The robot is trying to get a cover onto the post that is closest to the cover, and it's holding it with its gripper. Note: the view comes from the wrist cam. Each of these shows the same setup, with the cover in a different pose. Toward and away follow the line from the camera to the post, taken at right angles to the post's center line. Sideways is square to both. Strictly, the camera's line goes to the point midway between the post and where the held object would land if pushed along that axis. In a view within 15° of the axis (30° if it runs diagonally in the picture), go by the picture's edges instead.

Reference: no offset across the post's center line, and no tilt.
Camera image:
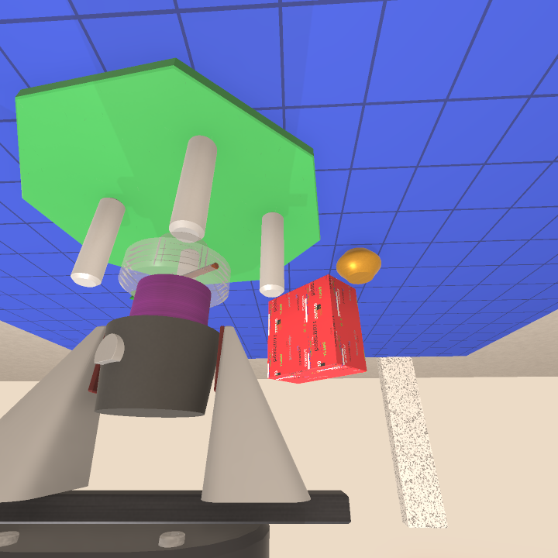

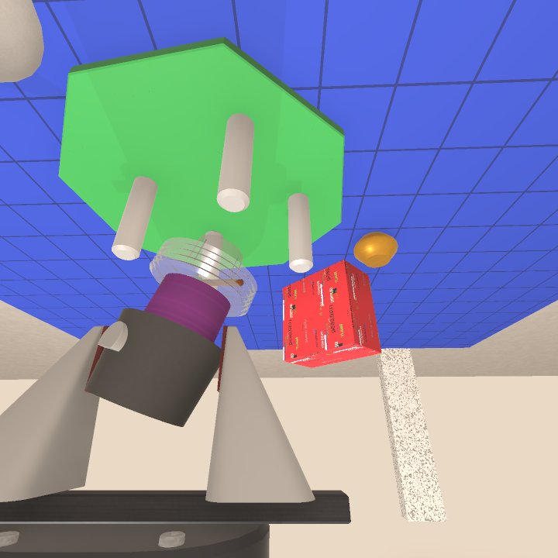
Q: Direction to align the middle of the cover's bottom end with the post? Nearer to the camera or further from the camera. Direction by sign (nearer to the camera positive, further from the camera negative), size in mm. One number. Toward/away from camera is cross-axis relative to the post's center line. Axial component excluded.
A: 1
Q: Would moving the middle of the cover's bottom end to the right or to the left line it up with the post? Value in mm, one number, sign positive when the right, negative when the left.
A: 3
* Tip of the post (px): (232, 204)
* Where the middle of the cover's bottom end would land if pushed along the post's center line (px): (226, 205)
